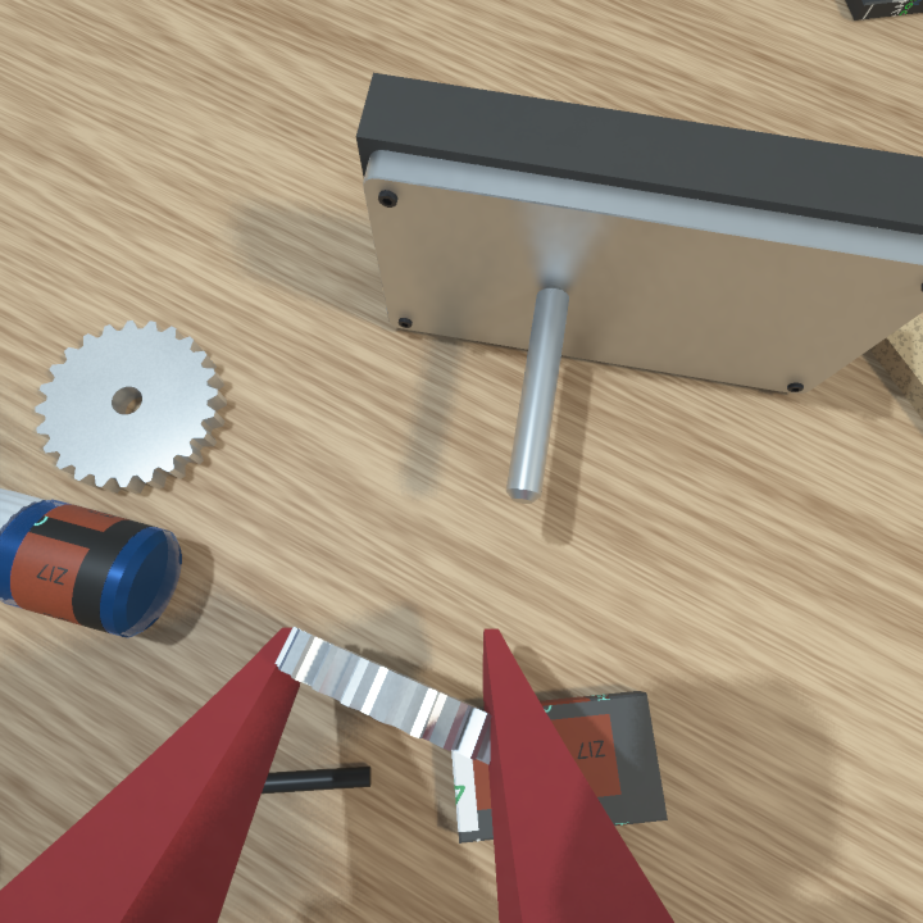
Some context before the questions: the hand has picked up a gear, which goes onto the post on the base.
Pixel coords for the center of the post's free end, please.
[522, 501]

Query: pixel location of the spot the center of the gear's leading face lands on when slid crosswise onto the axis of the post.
[493, 692]

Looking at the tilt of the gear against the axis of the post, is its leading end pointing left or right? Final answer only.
right

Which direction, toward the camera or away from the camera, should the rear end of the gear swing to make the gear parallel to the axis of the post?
away

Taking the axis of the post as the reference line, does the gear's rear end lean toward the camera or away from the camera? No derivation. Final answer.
toward

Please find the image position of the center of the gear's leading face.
[403, 675]

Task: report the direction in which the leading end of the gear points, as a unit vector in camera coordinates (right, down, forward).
[0.38, -0.86, 0.32]

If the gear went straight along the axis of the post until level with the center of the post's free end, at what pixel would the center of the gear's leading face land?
[438, 488]

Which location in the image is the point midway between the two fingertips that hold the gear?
[391, 654]

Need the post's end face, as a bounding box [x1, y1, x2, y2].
[512, 498, 532, 504]
